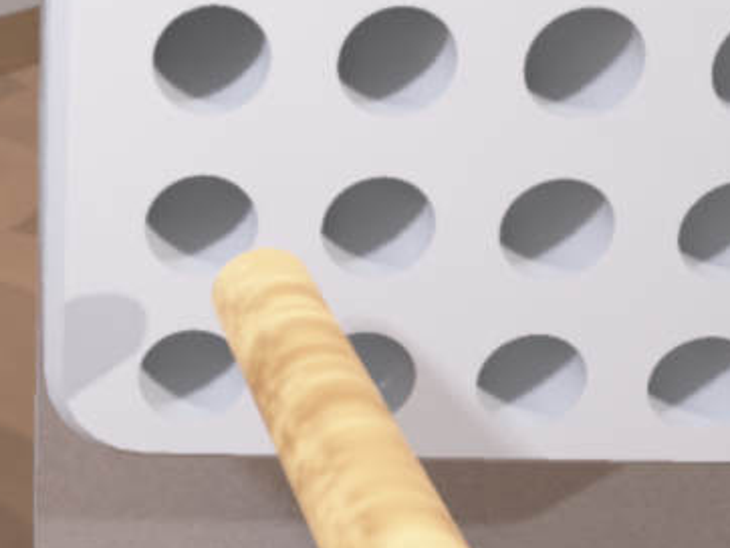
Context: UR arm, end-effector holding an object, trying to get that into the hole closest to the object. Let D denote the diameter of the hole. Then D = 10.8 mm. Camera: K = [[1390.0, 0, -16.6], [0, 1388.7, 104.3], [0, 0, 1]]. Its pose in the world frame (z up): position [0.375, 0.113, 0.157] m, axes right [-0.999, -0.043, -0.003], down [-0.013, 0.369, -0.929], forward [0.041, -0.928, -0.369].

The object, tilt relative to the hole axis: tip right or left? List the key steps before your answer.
Tip at (258, 285)
30 mm back along its center line: (372, 510)
If it were straight, that would be at (323, 496)
The difference has a component of 43.4 px right
At about 14.55 px/mm, that's 43.4 / 14.55 = 3.0 mm
Its back end leans asin(3.0 / 30) = 6° that way, so its tip points left
Final answer: Left
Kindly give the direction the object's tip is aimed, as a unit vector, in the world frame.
[0.13, -0.99, 0.04]
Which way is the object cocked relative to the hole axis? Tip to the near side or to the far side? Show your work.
If it were straight, the object would be seen about 30° from end-on
It's seen about 35° from end-on
Its back end leans 35 - 30 = 5° to the far side, so its tip points to the near side
Final answer: Near side
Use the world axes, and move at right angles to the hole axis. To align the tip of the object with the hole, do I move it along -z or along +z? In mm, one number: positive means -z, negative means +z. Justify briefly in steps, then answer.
Move right ≈ -3.5 mm, along [-0.95, -0.01, 0.30]
Move to the far side ≈ -2.5 mm, along [-0.30, 0.00, -0.95]
z: -3.5 × 0.3 + -2.5 × -0.95 = 1.3 mm
Final answer: -1.3
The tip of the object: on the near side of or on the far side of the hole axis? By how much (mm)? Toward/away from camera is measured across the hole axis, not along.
Far side, 2.5 mm
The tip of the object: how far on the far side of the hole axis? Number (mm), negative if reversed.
2.5
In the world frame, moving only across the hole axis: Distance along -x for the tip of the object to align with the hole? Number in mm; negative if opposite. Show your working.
Move right ≈ -3.5 mm, along [-0.95, -0.01, 0.30]
Move to the far side ≈ -2.5 mm, along [-0.30, 0.00, -0.95]
x: -3.5 × -0.95 + -2.5 × -0.3 = 4.1 mm
Final answer: -4.1
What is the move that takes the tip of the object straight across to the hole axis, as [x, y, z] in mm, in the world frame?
[4.1, 0.0, 1.3]
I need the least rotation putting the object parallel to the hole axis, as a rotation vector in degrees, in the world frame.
[3, 0, -7]
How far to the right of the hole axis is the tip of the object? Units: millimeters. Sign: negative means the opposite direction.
3.5
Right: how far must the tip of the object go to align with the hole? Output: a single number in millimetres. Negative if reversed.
-3.5
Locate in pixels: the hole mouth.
(201, 226)
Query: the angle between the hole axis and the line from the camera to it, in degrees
27 degrees
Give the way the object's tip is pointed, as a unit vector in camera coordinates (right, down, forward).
[-0.09, -0.41, 0.91]
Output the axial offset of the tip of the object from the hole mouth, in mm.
9.1 mm
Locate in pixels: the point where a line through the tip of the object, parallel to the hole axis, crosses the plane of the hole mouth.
(243, 239)
